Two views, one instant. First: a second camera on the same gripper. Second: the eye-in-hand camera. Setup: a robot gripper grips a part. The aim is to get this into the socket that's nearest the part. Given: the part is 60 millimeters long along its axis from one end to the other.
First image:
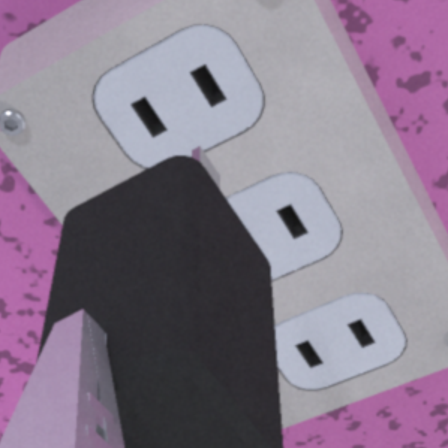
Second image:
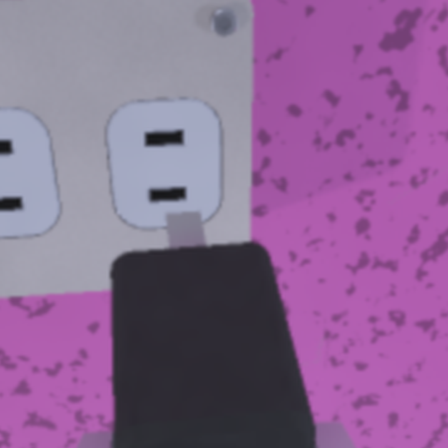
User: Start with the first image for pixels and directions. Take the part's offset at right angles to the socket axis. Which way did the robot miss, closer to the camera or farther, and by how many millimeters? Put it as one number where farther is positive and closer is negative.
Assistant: -2 mm
